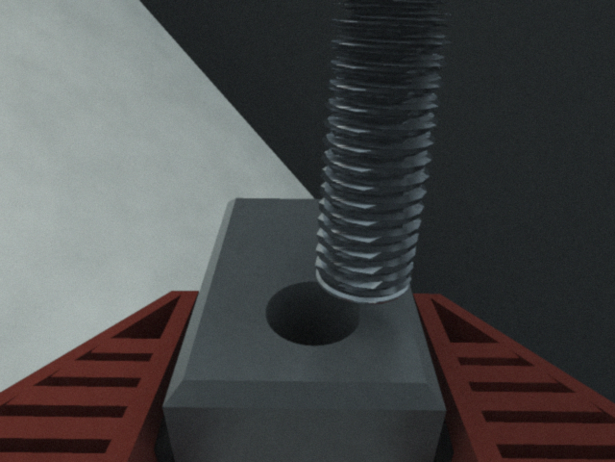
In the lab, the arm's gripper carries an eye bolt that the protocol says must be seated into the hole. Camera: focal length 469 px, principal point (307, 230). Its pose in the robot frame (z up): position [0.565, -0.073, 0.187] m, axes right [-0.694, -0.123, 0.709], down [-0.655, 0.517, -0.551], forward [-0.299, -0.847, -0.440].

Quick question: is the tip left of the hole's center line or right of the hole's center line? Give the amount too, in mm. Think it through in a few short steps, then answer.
Tip at (362, 279), hole at (313, 310)
Gap along the axis ≈ 3.3 mm
Pushed straight in, it lands at (359, 309)
Its miss has a component of 45.7 px right
Scale that way ≈ 11.64 px/mm
Offset = 45.7 / 11.64 = 3.9 mm
Final answer: Right, 3.9 mm

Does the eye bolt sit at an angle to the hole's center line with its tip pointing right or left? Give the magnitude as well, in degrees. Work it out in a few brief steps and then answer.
Tip at (362, 279)
10 mm back along its center line: (375, 163)
If it were straight, that would be at (372, 167)
The difference has a component of 3.4 px right
At about 13.91 px/mm, that's 3.4 / 13.91 = 0.2 mm
Its tail end leans asin(0.2 / 10) = 1° that way, so its tip points left
Final answer: Left, 1 deg

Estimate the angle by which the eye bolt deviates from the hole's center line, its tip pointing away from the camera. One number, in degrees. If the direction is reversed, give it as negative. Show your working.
Tip at (362, 279)
10 mm back along its center line: (375, 163)
If it were straight, that would be at (372, 167)
The difference has a component of 5.1 px away from the camera
At about 5.56 px/mm, that's 5.1 / 5.56 = 0.9 mm
Its tail end leans asin(0.9 / 10) = 5° that way, so its tip points toward the camera
Final answer: -5

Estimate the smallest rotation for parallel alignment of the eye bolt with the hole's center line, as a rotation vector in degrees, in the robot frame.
[-4, 1, 4]

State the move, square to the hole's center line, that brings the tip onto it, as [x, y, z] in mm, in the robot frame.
[2.8, 0.7, -2.8]

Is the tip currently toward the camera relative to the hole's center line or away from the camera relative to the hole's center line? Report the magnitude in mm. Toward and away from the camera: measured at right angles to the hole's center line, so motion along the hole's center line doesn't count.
Away, 0.6 mm

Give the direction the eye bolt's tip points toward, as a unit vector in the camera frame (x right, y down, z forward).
[-0.04, 0.90, 0.44]

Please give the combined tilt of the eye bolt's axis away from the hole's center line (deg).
5 deg
